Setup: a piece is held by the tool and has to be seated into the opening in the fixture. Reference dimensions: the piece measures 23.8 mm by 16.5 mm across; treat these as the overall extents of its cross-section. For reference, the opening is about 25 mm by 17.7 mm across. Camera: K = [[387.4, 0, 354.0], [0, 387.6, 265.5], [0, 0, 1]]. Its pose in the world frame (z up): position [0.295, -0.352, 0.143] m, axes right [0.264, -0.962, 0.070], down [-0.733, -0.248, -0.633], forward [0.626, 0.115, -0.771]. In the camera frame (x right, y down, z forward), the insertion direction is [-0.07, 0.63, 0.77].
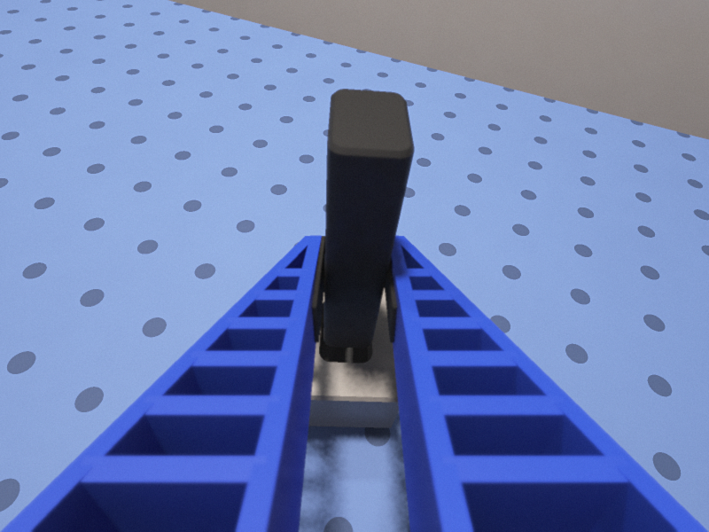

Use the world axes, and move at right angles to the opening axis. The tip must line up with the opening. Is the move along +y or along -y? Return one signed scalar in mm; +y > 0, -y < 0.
0

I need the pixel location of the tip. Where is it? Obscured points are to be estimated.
[348, 317]

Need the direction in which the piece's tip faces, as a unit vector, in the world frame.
[0.00, 0.00, -1.00]

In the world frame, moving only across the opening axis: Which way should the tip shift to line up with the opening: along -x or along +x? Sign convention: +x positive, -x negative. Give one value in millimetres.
-4

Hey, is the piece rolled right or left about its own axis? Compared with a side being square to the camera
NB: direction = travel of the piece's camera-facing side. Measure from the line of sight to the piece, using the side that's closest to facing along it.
Right

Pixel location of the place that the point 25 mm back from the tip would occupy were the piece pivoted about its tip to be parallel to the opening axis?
[353, 273]

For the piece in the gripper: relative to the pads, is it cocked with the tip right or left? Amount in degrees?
4° left

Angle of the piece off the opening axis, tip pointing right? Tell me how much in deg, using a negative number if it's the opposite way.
0

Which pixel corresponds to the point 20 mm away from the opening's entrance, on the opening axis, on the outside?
[349, 295]

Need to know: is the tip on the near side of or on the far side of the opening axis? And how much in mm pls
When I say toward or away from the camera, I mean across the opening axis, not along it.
4 mm to the far side

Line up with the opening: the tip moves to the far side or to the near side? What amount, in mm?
4 mm to the near side

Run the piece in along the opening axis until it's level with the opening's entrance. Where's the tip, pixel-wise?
[348, 318]

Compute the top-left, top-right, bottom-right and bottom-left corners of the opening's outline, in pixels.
[322, 297], [370, 299], [372, 363], [318, 361]

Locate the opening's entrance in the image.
[346, 328]

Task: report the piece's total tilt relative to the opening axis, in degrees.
0
